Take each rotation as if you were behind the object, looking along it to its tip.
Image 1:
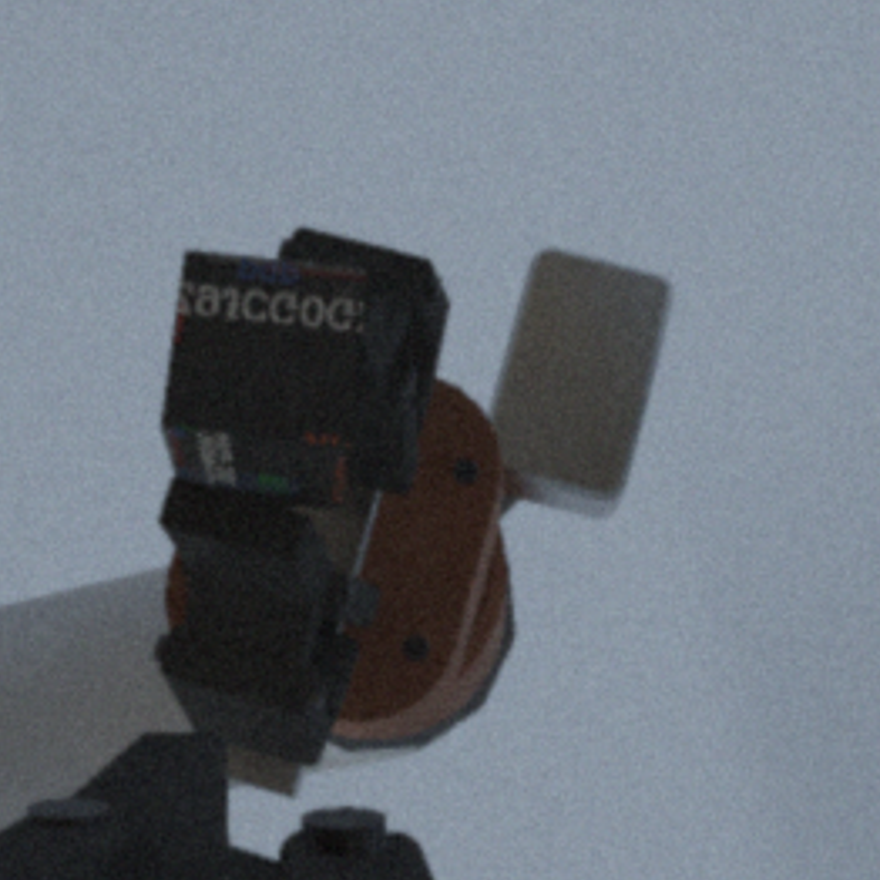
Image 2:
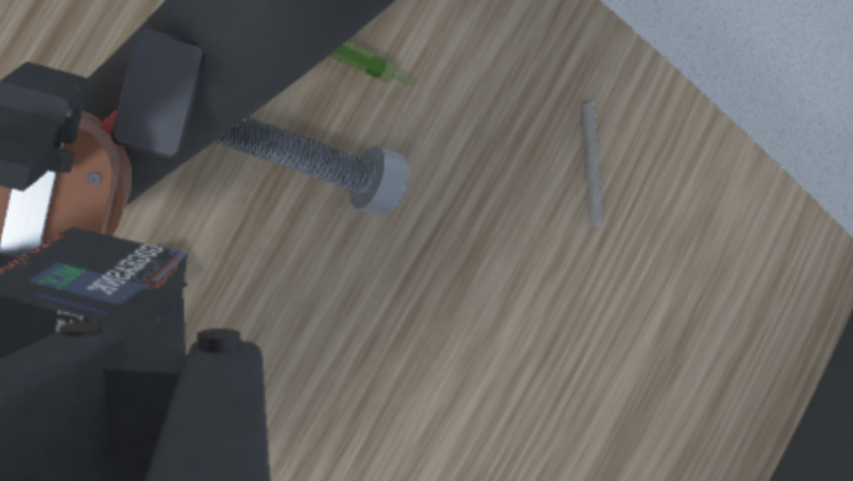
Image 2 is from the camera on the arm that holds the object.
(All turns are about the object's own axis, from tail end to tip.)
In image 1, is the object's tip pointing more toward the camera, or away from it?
toward
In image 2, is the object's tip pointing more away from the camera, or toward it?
away
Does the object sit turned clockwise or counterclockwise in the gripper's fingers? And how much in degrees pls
11 degrees clockwise
